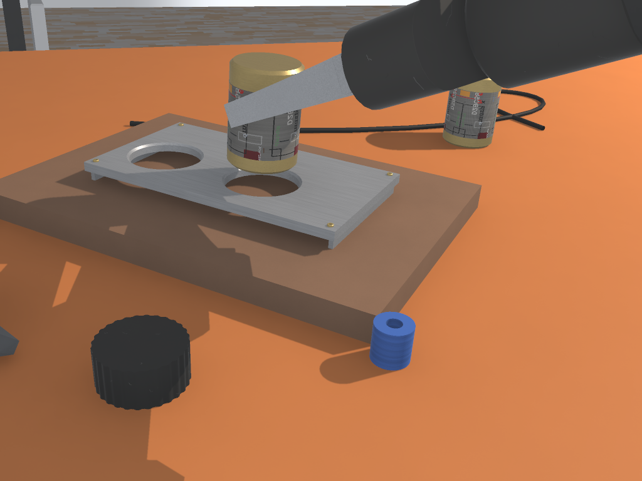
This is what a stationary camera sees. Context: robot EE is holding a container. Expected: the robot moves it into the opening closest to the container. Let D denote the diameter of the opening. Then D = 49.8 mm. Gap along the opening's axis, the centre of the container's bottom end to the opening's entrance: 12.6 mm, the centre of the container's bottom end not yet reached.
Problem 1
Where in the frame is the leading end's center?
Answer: (261, 161)
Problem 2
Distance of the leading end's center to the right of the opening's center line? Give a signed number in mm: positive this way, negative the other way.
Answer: -0.5
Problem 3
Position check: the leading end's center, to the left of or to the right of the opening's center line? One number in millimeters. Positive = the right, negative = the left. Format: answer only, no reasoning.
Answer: -0.5
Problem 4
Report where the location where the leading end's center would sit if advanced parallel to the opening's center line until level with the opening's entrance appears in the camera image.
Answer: (261, 178)
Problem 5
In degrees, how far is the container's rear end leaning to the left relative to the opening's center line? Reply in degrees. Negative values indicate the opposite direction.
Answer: -2
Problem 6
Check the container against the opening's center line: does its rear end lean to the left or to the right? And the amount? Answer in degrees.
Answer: Right, 2°
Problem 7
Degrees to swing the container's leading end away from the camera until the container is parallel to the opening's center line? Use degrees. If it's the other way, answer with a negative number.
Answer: -2
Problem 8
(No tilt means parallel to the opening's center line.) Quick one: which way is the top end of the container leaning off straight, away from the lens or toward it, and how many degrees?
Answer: Toward the lens, 2°
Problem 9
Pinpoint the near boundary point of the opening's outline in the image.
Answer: (261, 195)
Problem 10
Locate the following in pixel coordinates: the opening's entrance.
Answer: (262, 180)
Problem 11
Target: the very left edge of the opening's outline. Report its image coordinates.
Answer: (224, 179)
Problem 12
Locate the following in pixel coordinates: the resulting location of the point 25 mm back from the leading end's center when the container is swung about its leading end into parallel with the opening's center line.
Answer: (262, 124)
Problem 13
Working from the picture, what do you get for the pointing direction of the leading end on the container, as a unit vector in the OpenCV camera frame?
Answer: [-0.09, 0.87, 0.49]
